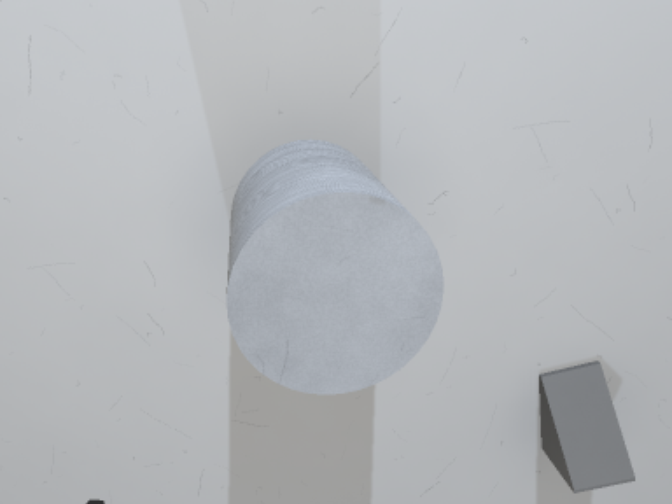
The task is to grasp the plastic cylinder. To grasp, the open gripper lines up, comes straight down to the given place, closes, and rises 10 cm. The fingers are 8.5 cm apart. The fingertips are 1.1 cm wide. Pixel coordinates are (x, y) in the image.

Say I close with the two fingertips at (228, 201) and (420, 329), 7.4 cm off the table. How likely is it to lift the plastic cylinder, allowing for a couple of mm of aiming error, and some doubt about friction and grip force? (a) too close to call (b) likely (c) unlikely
b
